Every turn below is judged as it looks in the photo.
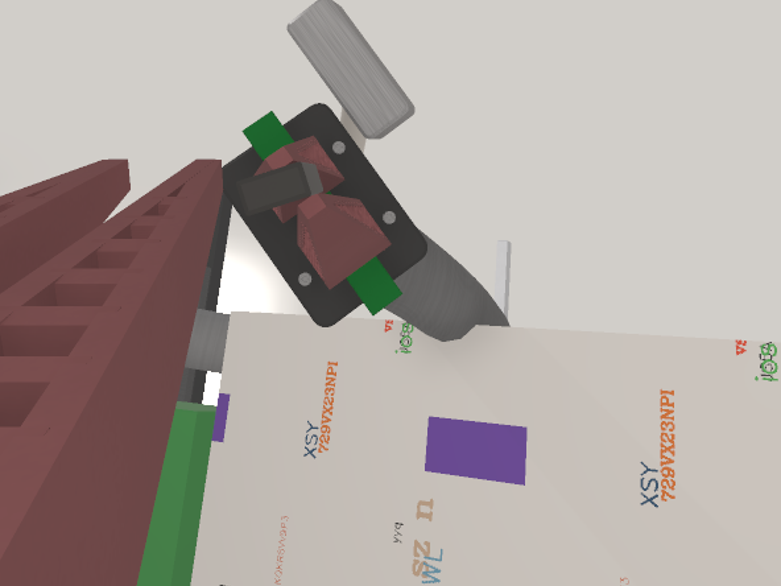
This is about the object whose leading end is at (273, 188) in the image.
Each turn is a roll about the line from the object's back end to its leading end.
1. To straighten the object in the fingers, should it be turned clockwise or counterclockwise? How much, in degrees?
counterclockwise, 18°
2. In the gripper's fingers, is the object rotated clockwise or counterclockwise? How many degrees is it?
clockwise, 18°
